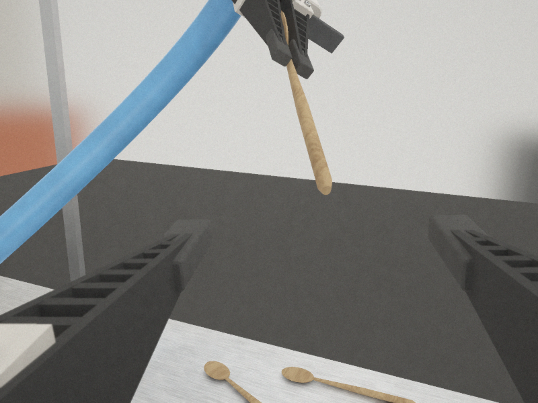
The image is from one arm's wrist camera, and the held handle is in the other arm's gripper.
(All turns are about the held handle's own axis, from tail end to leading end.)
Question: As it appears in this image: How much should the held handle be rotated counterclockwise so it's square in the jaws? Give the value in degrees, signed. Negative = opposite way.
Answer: -30
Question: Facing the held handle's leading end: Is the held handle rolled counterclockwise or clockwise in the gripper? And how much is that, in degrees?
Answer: 30° counterclockwise
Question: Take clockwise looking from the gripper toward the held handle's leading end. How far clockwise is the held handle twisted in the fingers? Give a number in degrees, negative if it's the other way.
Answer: 30
